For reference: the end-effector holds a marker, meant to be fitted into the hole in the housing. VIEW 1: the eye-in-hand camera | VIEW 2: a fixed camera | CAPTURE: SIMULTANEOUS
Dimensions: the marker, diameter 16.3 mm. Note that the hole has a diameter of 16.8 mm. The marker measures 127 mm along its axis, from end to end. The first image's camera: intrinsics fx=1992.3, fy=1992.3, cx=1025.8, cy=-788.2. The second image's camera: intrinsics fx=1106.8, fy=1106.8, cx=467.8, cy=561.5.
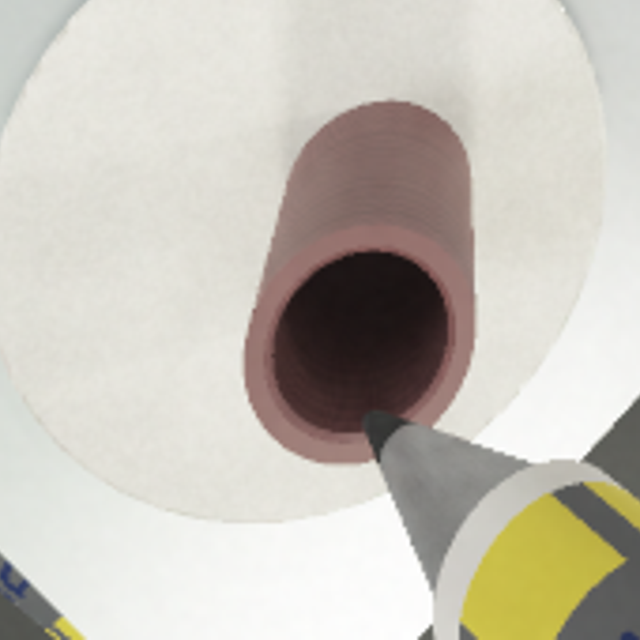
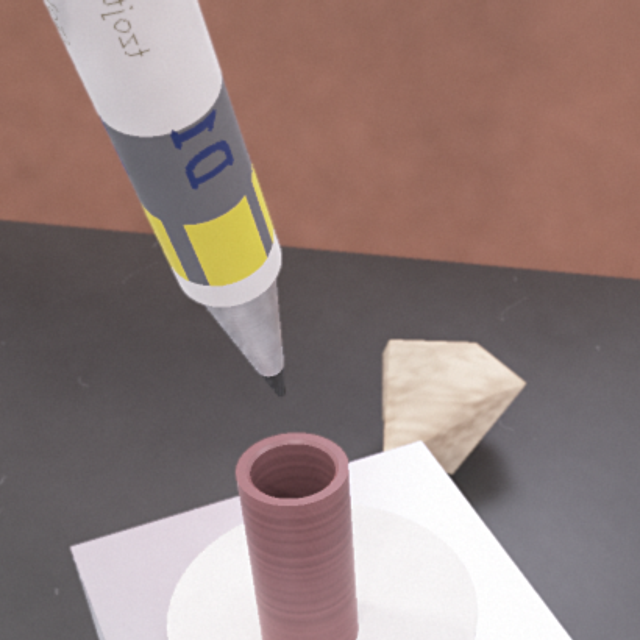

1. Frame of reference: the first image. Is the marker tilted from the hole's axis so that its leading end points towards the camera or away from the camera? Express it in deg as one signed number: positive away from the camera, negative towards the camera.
2
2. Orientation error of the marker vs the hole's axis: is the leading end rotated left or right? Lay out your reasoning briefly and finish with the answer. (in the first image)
Leading end at (371, 419)
30 mm back along its center line: (502, 546)
If it were straight, that would be at (355, 580)
The difference has a component of 145.8 px right
At about 13.39 px/mm, that's 145.8 / 13.39 = 10.9 mm
Its back end leans asin(10.9 / 30) = 21° that way, so its leading end points left
Answer: left
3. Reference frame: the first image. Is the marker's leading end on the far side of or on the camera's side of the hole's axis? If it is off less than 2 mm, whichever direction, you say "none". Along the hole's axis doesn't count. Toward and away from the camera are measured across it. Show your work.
The first image: leading end at (371, 419), hole at (361, 343)
The second image: leading end at (281, 393), hole at (292, 468)
Let g be the gap along the axis, d the offset away from the first image's camera, and s the offset to the right in the first image
s ≈ 1.7 mm
In the first image it looks 6.0 mm out along the axis: 0.33 g + 0.95 d - 0.01 s = 6.0
In the second image it looks 13.9 mm out along the axis: 0.76 g + 0.32 d - 0.56 s = 13.9
Solving: g = 19.8 mm, d = -0.5 mm
Answer: none
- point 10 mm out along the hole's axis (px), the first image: (356, 383)
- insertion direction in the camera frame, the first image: [-0.27, 0.16, 0.95]
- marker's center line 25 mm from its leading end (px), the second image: (247, 309)
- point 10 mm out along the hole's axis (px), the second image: (288, 428)
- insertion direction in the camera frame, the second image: [-0.03, 0.70, 0.71]
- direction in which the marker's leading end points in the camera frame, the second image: [0.07, 0.41, 0.91]
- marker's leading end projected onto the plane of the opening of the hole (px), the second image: (290, 473)
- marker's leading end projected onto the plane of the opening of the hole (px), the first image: (379, 339)
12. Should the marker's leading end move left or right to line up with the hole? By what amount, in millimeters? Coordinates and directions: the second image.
0.6 mm right
